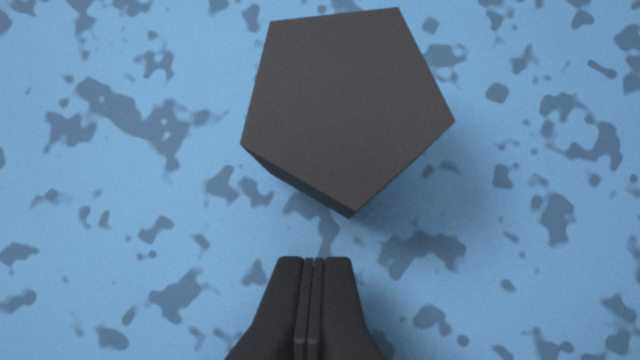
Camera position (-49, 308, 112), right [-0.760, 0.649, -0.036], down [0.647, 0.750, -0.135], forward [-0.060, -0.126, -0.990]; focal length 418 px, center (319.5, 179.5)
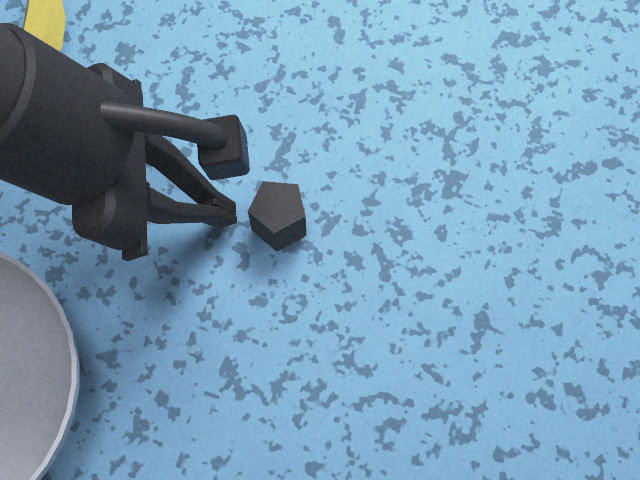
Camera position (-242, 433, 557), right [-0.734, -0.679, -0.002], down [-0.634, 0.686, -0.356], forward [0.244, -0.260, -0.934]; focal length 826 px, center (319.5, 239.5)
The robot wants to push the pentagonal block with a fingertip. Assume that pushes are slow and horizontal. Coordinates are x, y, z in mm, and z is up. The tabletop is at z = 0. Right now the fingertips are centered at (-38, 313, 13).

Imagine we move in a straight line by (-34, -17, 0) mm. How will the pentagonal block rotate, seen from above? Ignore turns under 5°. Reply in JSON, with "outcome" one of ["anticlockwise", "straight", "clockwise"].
{"outcome": "anticlockwise"}

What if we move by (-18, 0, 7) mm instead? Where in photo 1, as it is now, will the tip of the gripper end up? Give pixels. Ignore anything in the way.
(375, 236)
